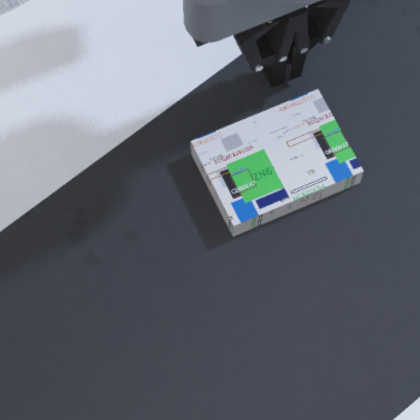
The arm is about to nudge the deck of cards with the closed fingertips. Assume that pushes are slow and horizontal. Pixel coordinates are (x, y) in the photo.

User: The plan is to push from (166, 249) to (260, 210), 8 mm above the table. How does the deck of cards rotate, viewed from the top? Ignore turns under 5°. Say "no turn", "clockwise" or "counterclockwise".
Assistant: counterclockwise
